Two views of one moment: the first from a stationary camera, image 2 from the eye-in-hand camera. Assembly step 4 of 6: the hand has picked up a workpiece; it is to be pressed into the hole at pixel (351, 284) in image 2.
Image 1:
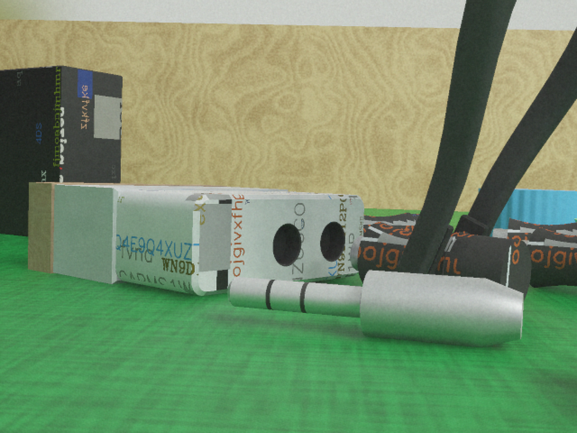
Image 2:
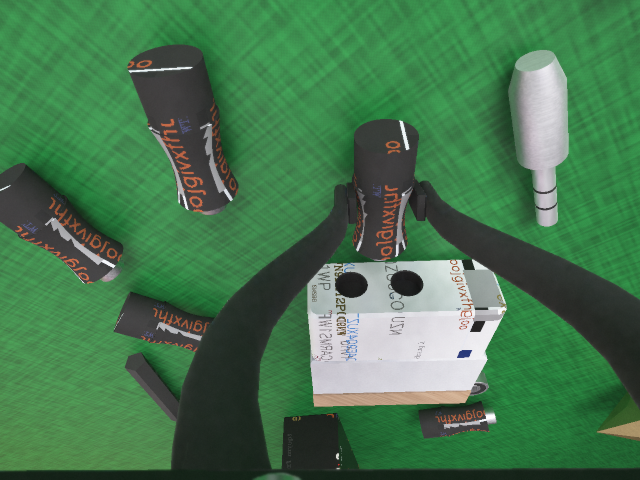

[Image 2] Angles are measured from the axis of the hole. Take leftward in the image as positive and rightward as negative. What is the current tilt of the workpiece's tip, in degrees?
-2°
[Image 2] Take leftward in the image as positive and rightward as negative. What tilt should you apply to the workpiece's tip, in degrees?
2°
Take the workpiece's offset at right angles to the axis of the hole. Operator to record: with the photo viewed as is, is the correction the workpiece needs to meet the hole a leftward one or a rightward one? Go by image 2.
Leftward
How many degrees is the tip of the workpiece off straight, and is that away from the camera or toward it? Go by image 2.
2°, toward the camera
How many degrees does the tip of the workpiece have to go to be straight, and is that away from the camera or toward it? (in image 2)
2°, away from the camera
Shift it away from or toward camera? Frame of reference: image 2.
Toward
